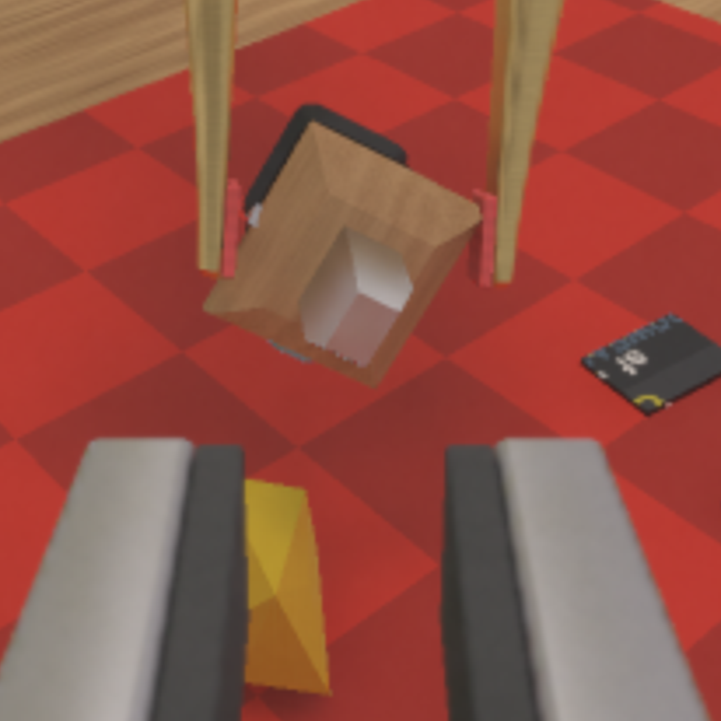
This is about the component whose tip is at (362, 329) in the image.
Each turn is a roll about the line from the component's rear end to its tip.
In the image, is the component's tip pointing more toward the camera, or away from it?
Toward
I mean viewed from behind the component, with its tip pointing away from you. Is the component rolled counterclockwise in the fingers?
Yes
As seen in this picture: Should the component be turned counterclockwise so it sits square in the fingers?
Yes
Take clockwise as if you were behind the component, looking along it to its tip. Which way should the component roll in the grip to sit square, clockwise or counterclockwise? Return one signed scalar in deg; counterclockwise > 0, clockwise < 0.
-25
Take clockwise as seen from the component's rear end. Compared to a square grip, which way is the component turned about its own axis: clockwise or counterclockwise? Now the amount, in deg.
25 degrees counterclockwise
